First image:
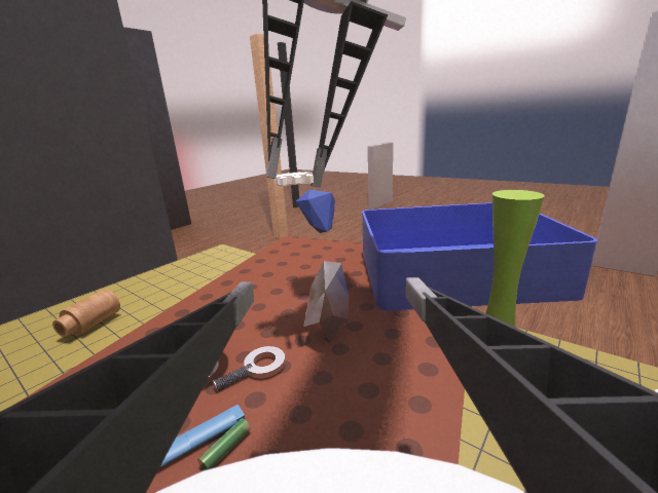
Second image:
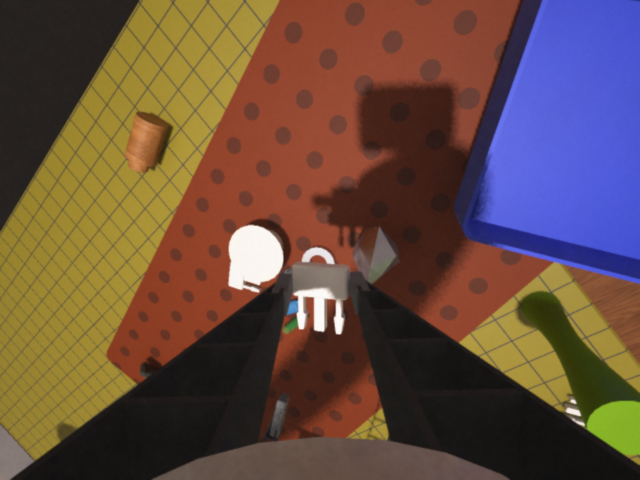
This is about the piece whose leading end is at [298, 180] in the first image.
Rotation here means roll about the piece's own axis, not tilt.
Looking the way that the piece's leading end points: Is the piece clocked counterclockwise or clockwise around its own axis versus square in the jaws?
clockwise
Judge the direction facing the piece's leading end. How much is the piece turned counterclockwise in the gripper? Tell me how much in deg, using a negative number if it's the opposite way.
16
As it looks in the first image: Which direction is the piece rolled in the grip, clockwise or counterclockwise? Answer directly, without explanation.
counterclockwise
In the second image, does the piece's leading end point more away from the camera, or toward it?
away
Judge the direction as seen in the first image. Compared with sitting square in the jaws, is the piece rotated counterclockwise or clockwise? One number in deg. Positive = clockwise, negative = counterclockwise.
-16
